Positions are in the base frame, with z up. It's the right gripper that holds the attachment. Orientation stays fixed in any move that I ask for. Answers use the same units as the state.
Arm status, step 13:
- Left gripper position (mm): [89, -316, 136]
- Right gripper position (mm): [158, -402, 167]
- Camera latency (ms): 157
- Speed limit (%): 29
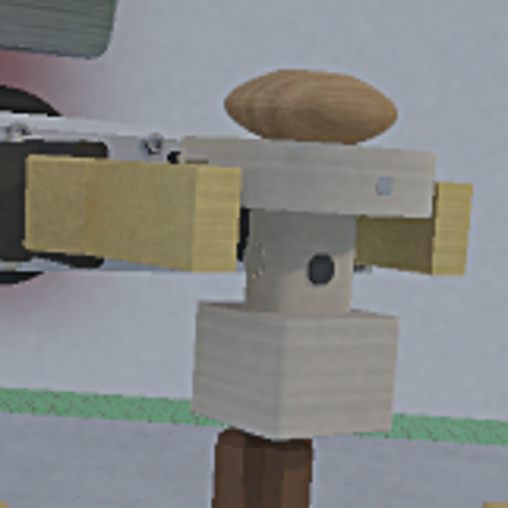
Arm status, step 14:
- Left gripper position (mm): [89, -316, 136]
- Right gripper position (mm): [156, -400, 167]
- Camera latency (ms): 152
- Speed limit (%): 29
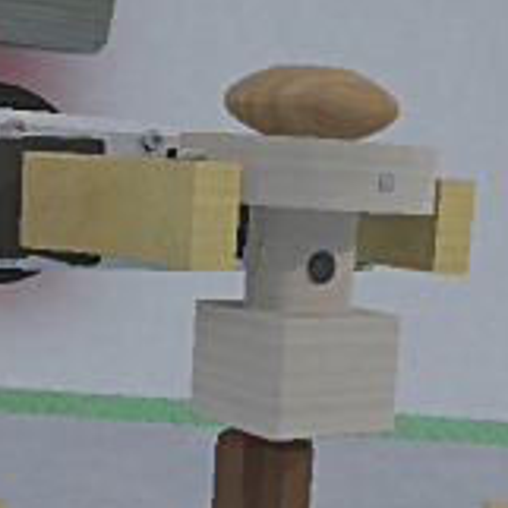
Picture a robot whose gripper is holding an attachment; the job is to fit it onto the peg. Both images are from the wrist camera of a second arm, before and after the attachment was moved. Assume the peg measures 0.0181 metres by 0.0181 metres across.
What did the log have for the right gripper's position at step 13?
[158, -402, 167]
